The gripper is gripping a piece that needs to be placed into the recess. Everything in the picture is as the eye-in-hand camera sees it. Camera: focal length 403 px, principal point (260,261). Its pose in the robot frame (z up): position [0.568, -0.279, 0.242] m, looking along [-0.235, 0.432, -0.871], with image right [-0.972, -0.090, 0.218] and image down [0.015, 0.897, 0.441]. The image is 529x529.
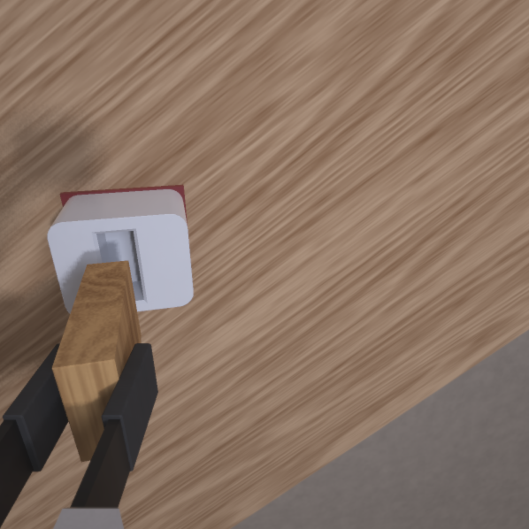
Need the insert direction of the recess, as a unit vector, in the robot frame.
[0.00, 0.00, -1.00]

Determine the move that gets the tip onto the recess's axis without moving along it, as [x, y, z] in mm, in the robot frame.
[0.2, 0.2, 0.0]

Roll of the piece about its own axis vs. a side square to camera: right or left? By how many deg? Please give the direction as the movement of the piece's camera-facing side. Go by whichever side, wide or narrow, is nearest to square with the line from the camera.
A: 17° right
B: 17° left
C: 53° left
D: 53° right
B

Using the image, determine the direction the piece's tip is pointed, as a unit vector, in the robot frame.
[0.00, -0.01, -1.00]

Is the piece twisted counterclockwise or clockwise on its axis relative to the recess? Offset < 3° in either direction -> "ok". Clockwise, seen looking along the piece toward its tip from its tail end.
ok

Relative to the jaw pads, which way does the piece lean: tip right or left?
Left
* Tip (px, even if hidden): (115,301)
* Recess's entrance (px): (121,270)
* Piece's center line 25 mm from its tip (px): (111,329)
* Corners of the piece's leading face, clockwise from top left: (88,264), (127,260), (140,334), (104,339)
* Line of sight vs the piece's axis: 32°
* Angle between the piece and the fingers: 13°
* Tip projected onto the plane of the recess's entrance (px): (121,269)
